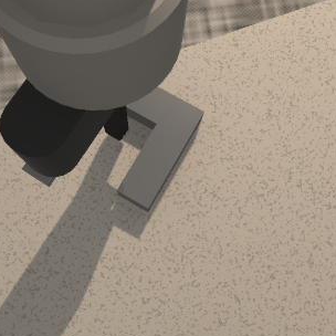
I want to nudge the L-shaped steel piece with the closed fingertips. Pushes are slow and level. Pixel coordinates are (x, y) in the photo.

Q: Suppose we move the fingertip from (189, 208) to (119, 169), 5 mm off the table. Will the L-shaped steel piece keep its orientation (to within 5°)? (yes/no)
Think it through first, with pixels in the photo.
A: In the photo, it goes mostly left.
The center of mass is at (156, 138).
The push's line passes below the center of mass.
Pushing left, below the center of mass, turns it clockwise.
Answer: no
